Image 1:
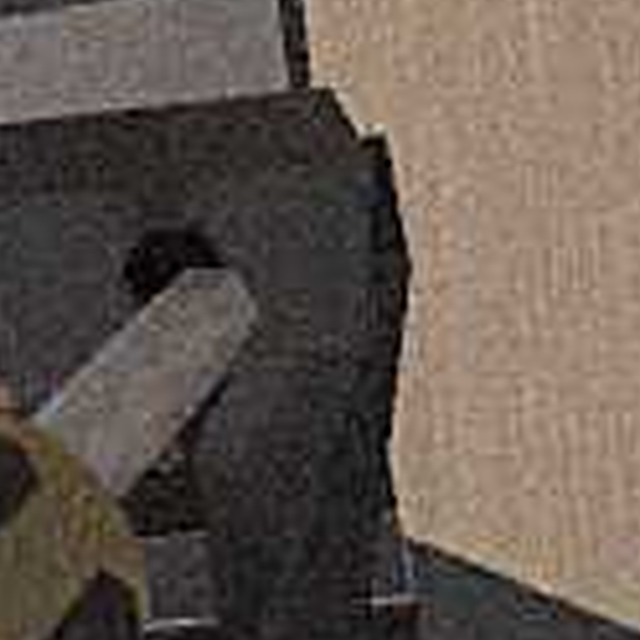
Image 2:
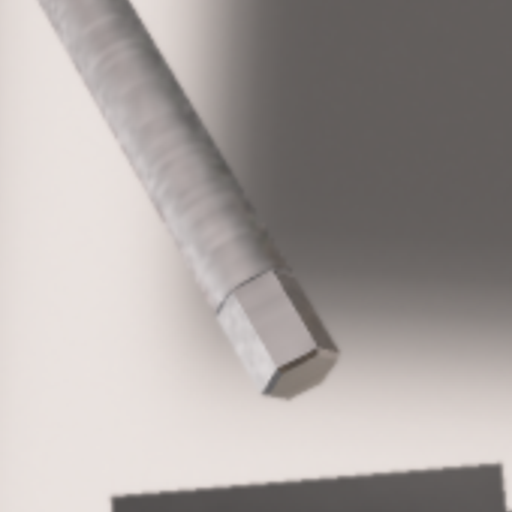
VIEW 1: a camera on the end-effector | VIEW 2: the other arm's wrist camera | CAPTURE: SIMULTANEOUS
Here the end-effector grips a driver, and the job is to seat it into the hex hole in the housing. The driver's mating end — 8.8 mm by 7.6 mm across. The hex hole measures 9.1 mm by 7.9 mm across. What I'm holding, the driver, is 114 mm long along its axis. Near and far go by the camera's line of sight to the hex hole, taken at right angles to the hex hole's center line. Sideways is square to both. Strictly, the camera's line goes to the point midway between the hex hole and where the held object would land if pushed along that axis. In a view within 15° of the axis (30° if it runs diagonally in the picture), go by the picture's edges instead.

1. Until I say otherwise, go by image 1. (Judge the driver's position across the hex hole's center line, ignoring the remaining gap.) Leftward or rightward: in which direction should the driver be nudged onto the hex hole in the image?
Leftward

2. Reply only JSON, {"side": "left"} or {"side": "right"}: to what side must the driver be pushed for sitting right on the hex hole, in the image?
{"side": "left"}

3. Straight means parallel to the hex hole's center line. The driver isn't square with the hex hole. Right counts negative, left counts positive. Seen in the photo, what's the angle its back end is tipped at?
17°

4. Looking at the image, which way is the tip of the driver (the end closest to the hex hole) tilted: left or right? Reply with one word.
right

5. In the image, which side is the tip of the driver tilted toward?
Right

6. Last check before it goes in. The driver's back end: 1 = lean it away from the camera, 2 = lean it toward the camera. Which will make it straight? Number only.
1

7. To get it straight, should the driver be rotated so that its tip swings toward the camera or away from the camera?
Toward the camera

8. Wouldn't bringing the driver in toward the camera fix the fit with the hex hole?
No

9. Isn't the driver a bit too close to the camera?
Yes

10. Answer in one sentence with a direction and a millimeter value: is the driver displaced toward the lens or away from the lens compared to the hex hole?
It is displaced 1.1 mm toward the lens.
